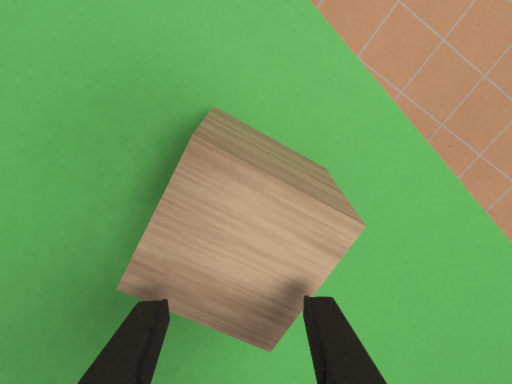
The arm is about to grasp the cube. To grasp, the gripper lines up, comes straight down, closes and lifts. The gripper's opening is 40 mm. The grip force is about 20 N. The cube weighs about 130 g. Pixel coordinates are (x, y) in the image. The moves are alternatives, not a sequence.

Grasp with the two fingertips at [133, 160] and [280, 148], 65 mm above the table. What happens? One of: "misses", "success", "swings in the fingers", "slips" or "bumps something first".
misses

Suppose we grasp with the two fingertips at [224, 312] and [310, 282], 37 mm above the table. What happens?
It slips out as the fingers close.
